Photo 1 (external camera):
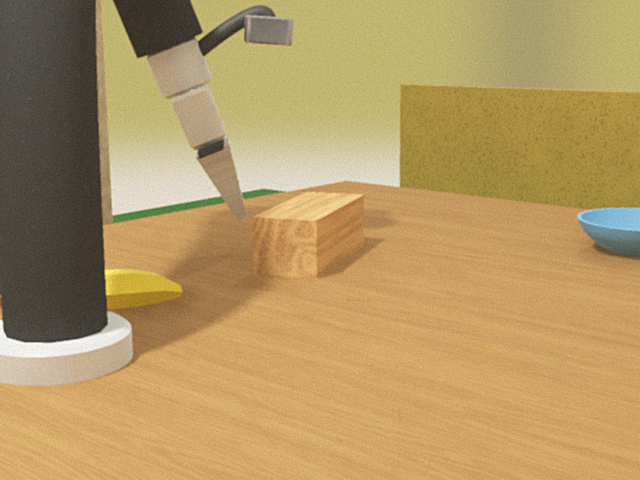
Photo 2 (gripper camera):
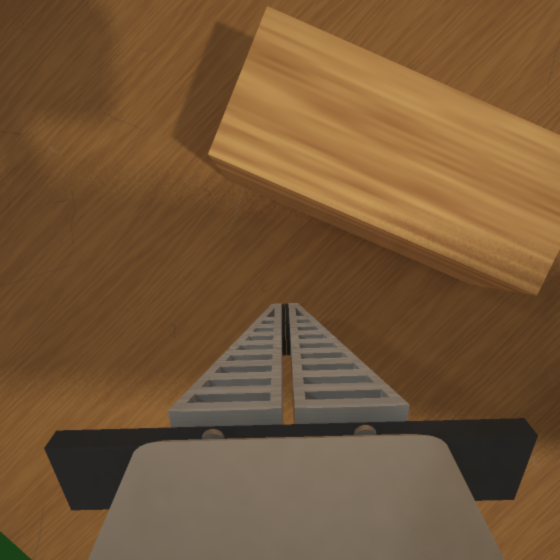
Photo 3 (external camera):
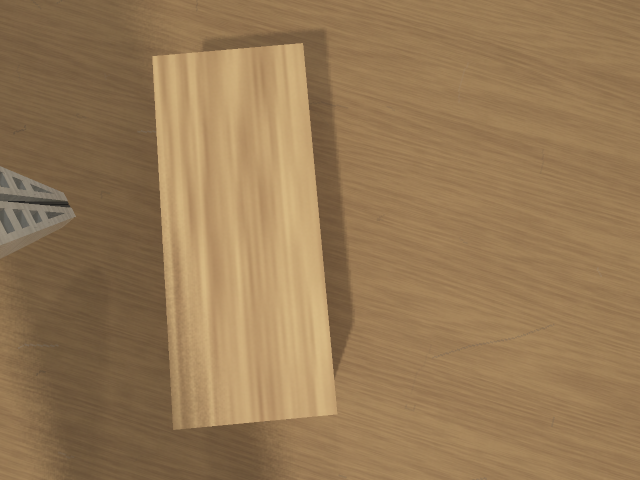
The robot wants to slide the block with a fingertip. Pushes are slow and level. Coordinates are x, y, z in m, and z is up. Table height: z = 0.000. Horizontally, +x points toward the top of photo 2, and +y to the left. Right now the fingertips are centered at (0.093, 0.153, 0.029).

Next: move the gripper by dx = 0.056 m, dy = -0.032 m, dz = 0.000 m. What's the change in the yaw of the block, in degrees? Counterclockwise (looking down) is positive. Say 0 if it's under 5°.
-8
